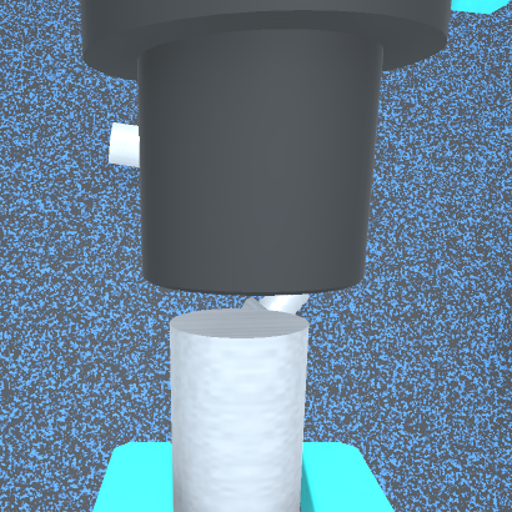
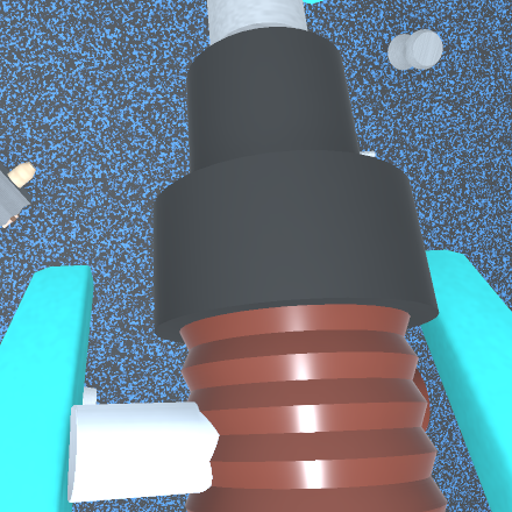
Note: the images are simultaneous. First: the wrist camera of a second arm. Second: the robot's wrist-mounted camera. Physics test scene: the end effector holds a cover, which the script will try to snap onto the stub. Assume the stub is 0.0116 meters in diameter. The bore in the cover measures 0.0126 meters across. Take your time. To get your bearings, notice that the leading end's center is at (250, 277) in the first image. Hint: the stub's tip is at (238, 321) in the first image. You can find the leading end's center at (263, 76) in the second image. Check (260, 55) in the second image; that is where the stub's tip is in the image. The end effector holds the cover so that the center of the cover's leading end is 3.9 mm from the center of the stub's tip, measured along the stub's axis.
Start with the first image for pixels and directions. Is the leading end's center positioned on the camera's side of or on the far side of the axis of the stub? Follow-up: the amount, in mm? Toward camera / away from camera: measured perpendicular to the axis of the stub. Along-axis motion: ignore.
1.1 mm to the camera's side
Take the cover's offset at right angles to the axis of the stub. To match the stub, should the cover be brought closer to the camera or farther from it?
Farther
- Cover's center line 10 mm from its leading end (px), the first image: (254, 145)
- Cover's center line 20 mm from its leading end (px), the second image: (282, 246)
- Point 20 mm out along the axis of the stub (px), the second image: (278, 213)
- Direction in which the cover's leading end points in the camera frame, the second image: [-0.04, -0.91, 0.41]
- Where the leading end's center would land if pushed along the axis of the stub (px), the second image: (259, 47)
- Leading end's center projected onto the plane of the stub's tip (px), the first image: (249, 324)
